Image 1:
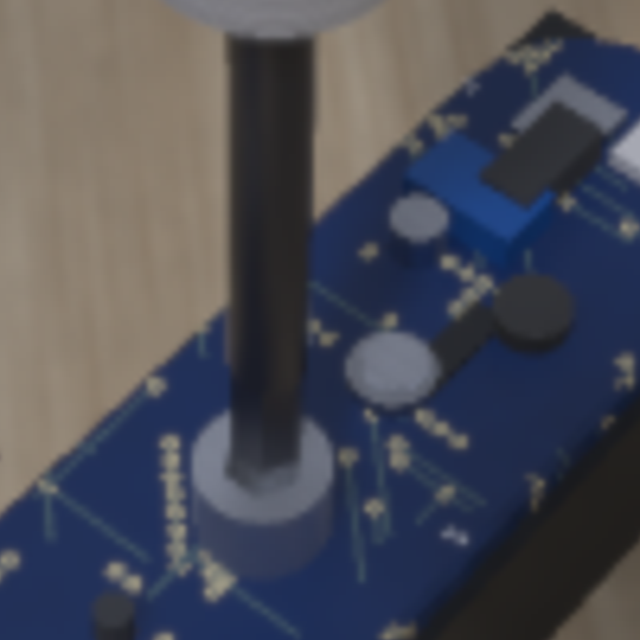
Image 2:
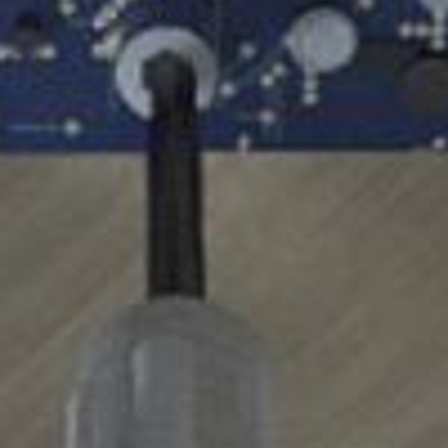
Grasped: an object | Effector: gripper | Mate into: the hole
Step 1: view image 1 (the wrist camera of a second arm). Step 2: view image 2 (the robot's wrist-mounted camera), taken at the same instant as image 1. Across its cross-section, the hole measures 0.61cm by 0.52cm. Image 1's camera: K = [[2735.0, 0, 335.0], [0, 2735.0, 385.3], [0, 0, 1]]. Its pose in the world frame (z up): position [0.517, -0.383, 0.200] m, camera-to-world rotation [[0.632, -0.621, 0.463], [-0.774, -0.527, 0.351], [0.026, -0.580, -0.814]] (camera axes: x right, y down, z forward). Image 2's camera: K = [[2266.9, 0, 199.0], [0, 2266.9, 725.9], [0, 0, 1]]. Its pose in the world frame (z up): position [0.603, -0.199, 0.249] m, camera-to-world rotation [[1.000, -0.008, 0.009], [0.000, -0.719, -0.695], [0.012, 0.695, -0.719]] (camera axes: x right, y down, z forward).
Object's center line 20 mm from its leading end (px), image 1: [269, 273]
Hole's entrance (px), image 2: [167, 75]
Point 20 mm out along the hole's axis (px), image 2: [167, 176]
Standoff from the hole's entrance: 2 mm
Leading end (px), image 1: [267, 444]
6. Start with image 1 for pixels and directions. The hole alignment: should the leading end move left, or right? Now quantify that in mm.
0 mm
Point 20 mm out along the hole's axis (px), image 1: [263, 295]
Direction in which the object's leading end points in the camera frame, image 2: [-0.01, -0.70, 0.72]
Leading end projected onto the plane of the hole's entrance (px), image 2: [173, 73]
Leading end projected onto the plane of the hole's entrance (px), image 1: [267, 456]
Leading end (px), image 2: [173, 81]
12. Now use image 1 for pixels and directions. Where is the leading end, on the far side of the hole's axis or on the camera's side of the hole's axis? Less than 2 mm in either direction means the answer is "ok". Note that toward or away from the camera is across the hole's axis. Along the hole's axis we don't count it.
ok
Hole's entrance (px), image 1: [262, 463]
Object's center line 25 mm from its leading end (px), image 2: [175, 212]
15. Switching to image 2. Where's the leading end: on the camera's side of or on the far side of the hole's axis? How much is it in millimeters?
0 mm
